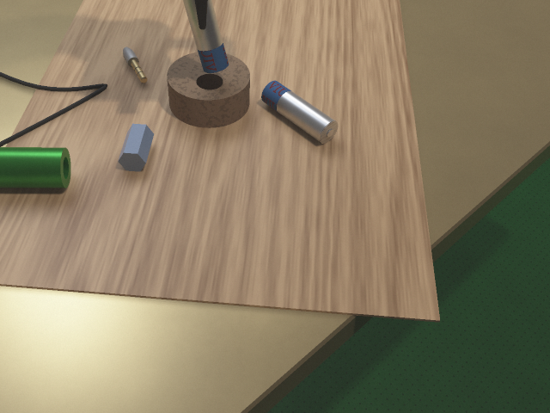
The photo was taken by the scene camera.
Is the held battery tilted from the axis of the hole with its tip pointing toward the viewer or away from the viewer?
toward
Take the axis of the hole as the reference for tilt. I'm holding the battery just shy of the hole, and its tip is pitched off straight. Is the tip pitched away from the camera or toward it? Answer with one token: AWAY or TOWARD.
TOWARD
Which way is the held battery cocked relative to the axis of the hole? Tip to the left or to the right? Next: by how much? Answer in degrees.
right, 13°
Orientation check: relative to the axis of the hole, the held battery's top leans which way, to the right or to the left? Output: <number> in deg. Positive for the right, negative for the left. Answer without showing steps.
-13
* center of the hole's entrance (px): x=209, y=81
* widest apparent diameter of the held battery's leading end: 26 px
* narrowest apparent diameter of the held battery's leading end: 10 px
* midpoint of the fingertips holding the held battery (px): x=203, y=16
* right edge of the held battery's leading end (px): x=228, y=64
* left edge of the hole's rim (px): x=196, y=81
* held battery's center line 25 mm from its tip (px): x=207, y=38
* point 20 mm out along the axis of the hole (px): x=209, y=60
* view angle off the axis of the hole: 54°
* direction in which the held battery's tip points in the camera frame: [0.20, 0.79, 0.58]
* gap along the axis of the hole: 14 mm
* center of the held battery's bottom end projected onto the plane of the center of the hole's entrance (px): x=216, y=81
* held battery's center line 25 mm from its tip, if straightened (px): x=215, y=40
